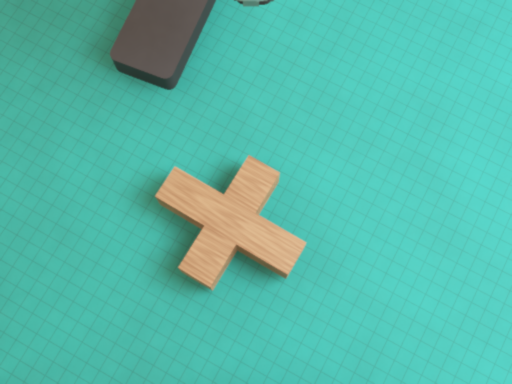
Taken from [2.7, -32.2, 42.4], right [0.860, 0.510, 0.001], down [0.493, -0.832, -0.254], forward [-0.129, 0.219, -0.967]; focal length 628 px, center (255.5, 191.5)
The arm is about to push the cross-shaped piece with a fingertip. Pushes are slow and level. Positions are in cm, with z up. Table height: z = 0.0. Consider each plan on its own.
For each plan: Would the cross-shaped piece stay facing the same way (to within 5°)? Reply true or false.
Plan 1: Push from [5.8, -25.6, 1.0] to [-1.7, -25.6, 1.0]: true
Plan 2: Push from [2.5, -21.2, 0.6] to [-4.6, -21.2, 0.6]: false
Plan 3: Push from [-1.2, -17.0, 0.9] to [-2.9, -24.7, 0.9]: true
